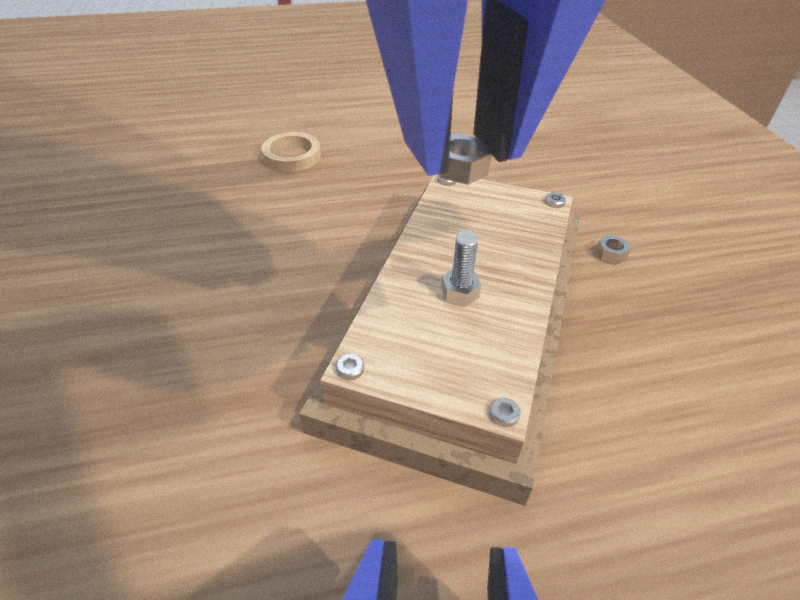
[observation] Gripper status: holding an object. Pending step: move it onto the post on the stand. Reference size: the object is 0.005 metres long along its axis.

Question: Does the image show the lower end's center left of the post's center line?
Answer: Yes
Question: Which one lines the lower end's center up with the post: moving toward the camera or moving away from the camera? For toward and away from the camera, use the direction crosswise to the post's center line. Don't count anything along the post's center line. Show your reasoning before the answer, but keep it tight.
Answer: Lower end at (460, 170), post at (467, 237)
Gap along the axis ≈ 28.8 mm
Pushed straight on, it lands at (448, 276)
Its miss has a component of 40.6 px toward the camera
Scale that way ≈ 2.66 px/mm
Offset = 40.6 / 2.66 = 15.3 mm
Answer: Away
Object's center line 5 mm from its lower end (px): (463, 147)
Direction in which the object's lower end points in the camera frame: [-0.06, 0.71, 0.70]
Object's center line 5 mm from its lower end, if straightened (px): (462, 147)
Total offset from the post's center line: 15.6 mm
